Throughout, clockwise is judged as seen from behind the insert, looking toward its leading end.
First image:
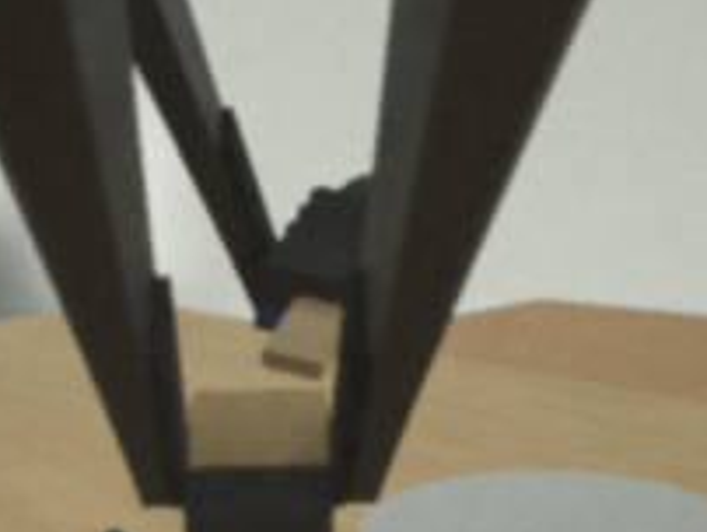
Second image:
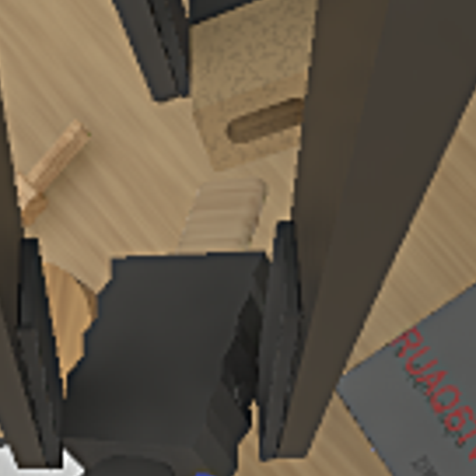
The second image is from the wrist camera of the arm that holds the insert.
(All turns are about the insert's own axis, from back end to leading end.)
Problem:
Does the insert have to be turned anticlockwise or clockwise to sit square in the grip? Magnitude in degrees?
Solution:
24 deg clockwise
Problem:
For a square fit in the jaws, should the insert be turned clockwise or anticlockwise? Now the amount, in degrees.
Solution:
24 deg clockwise
